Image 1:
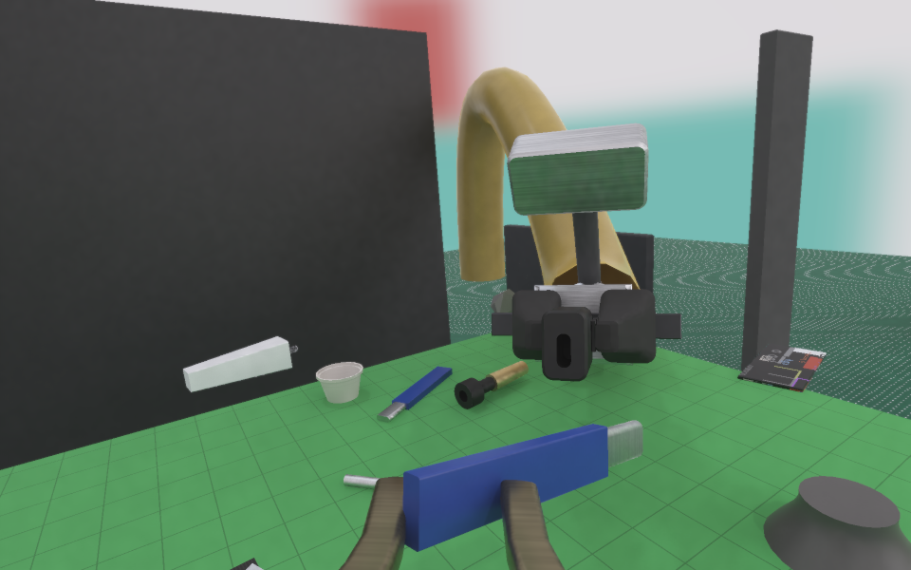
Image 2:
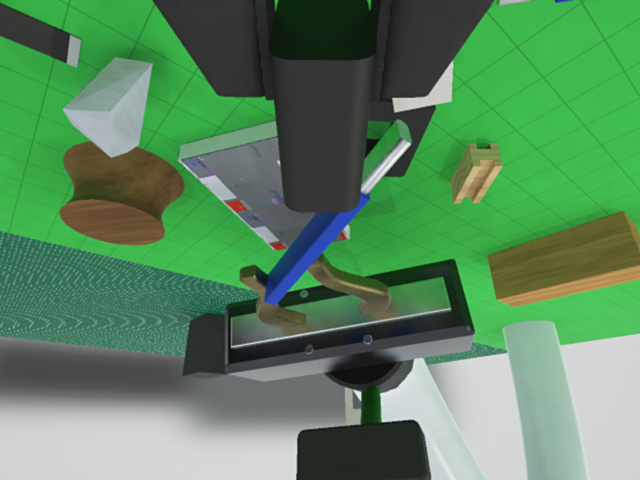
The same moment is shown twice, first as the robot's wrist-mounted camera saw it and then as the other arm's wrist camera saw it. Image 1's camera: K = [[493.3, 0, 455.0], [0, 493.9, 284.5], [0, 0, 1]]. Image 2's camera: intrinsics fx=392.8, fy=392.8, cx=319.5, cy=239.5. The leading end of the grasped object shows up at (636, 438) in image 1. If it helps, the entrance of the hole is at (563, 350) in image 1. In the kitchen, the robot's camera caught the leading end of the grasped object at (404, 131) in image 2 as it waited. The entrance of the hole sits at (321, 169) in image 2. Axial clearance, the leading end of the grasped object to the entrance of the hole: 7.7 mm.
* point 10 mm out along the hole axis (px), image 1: (560, 354)
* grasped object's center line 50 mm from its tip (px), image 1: (533, 471)
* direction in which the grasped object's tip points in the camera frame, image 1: [0.75, 0.04, 0.66]
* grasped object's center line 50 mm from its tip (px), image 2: (315, 237)
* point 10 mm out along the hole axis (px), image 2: (321, 202)
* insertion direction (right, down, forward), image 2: [0.00, -0.64, -0.77]
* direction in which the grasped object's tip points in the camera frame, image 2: [0.50, -0.58, -0.64]
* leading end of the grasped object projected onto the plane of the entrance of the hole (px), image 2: (409, 105)
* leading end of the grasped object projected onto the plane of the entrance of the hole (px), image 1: (635, 431)

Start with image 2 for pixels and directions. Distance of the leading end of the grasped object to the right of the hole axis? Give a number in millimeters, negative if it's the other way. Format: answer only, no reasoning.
19.0

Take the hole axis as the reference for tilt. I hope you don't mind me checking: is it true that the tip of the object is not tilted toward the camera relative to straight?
Yes

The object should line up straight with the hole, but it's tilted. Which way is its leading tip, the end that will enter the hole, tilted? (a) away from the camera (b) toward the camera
a

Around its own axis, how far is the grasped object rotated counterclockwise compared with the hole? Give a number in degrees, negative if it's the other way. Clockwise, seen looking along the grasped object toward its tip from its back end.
0.7

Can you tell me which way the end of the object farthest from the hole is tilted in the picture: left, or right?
Left

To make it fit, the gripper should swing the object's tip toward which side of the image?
Left

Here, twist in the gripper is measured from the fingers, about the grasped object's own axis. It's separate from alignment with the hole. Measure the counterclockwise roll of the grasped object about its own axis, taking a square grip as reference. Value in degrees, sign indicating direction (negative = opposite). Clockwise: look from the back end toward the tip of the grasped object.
1.5

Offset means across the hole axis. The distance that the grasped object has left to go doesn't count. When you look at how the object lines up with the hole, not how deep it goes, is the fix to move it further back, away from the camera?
No

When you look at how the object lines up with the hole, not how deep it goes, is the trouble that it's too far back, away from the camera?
Yes

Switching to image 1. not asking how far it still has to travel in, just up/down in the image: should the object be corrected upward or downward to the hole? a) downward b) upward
b

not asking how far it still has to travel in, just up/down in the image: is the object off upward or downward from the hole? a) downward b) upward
a
